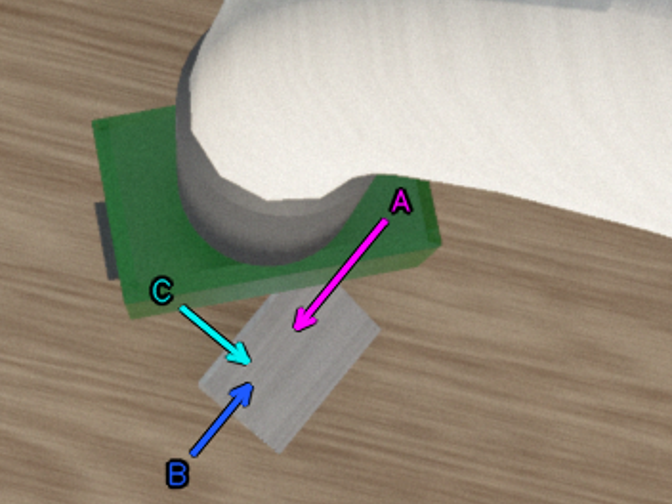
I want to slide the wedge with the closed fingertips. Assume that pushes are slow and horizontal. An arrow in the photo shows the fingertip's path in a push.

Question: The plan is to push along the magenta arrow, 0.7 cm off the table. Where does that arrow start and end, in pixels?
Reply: From (384, 221) to (297, 327)

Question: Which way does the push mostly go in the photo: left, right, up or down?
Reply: down

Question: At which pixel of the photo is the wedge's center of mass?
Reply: (280, 346)

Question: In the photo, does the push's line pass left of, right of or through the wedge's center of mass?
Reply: Through it

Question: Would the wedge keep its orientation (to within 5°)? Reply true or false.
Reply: true
